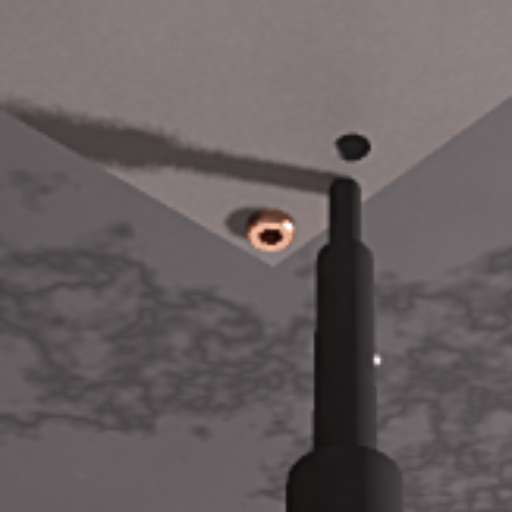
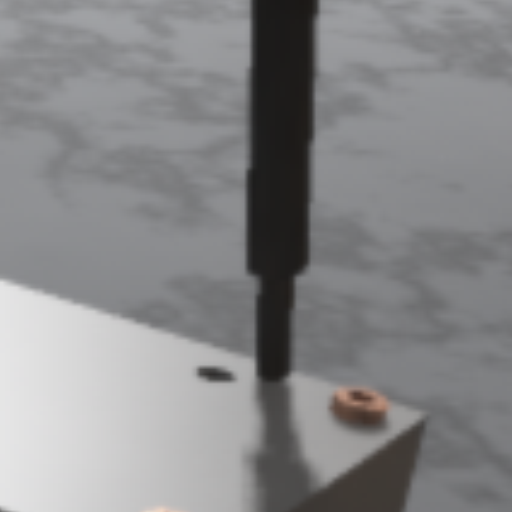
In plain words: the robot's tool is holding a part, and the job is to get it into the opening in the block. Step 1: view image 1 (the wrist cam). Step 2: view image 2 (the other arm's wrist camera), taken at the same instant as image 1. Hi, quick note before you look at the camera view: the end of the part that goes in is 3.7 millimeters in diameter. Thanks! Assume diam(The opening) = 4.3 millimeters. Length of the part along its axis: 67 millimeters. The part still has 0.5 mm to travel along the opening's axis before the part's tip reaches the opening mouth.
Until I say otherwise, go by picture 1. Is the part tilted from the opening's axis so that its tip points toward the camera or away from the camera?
away
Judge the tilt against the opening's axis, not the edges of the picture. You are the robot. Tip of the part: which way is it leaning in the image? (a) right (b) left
a
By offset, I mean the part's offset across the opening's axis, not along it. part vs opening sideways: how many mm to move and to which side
1.1 mm, right
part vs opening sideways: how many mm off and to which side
1.1 mm, left
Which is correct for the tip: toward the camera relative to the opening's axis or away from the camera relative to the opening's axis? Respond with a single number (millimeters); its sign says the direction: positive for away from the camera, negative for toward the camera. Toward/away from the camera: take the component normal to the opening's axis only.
6.0
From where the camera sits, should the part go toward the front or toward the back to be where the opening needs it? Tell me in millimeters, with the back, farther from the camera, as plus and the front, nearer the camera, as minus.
-6.0 mm
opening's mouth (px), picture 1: [351, 147]
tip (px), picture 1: [344, 189]
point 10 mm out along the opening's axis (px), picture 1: [357, 219]
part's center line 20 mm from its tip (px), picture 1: [344, 309]
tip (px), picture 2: [273, 373]
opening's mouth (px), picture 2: [215, 374]
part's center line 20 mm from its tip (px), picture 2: [278, 198]
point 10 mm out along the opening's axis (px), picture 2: [233, 285]
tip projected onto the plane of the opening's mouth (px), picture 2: [272, 378]
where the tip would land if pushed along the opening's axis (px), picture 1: [344, 186]
